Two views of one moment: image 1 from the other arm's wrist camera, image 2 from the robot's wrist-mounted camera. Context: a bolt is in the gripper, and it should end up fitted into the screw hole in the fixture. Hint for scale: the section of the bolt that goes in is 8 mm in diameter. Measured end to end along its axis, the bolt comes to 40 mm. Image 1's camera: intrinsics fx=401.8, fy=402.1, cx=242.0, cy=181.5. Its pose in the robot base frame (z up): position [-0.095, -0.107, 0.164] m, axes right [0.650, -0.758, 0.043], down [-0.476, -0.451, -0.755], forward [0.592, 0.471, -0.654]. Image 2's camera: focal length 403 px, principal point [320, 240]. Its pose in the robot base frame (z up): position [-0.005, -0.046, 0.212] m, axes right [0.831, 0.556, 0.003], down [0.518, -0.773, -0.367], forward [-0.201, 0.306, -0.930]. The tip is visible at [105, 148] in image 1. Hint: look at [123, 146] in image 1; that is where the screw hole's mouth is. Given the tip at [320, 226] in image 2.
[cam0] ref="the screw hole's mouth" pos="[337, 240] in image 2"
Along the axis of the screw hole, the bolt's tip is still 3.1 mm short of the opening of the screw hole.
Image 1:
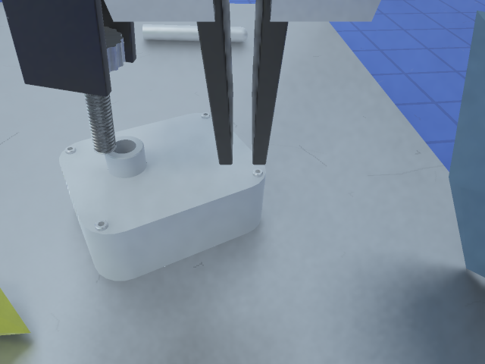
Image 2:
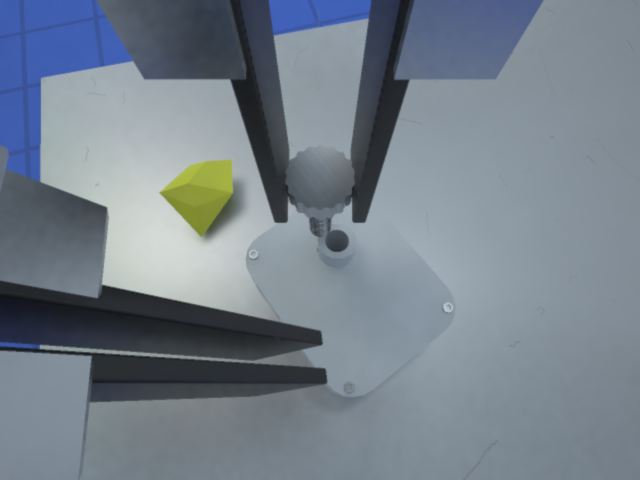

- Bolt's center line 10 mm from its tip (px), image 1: [101, 124]
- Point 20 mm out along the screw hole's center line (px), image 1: [114, 98]
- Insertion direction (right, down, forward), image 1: [-0.04, 0.76, 0.65]
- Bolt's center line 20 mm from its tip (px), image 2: [320, 205]
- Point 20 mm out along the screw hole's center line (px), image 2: [339, 218]
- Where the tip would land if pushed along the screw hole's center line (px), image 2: [320, 230]
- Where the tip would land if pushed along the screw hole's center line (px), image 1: [106, 155]

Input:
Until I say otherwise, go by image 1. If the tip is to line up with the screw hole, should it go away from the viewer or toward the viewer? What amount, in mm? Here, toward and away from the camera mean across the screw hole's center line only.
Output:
3.6 mm away

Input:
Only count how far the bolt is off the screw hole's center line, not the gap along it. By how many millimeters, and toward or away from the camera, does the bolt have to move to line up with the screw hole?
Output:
3.6 mm away from the camera.

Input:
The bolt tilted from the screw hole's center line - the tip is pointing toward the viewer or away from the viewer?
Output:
Away

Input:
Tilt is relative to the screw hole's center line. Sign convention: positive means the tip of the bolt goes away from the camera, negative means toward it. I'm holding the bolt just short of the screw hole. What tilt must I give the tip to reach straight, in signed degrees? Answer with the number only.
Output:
-2

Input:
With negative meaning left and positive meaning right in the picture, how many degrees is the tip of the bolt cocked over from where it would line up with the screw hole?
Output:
-3°

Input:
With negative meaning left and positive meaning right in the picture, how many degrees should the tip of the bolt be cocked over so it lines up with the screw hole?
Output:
3°

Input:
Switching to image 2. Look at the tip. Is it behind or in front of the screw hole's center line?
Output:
Behind
